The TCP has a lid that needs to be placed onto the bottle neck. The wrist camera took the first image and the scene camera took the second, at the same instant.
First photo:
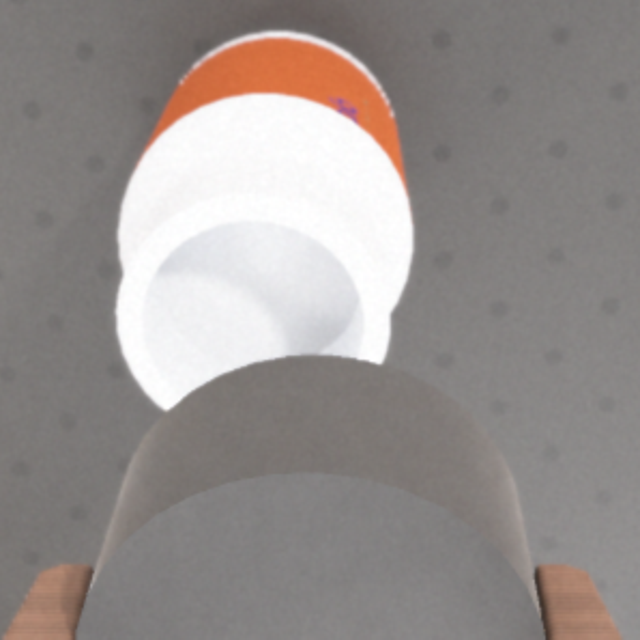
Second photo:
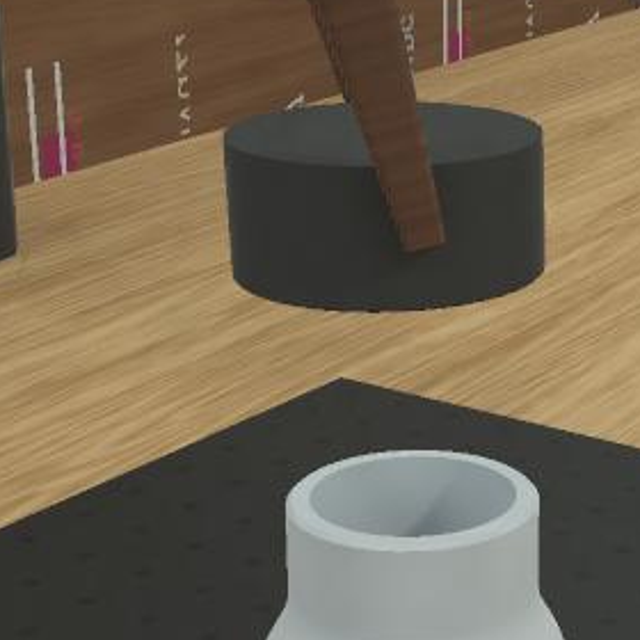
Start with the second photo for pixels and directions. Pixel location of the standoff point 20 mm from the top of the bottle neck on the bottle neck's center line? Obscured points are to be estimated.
(412, 375)
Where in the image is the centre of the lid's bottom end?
(391, 268)
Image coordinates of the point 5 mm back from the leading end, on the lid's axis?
(390, 235)
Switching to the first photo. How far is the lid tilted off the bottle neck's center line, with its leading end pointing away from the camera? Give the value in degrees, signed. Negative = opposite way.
-2
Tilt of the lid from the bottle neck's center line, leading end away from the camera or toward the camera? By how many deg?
toward, 2°
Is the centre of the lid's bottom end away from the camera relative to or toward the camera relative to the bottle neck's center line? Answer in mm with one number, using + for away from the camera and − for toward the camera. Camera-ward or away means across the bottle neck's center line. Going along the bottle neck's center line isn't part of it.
3.2
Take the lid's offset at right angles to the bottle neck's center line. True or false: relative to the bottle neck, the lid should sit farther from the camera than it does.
False
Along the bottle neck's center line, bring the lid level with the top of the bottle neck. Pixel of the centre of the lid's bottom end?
(323, 349)
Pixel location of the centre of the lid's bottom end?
(319, 530)
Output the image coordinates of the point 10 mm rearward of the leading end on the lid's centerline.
(315, 595)
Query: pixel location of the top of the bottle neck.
(253, 324)
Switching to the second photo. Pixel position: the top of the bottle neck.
(414, 494)
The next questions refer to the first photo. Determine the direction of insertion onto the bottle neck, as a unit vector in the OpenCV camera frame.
[0.00, -0.29, 0.96]
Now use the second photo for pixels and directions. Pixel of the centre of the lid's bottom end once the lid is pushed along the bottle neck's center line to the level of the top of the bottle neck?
(395, 522)
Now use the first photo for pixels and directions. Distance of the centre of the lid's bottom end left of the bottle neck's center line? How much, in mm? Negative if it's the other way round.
-10.4
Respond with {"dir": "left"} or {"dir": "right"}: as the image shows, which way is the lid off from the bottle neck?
{"dir": "right"}
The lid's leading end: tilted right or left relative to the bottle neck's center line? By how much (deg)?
right, 1°
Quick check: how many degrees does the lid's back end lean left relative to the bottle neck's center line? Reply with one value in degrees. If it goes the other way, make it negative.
1
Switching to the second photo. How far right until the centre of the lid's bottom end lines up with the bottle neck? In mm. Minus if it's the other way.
2.9
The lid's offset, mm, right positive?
-2.9 mm
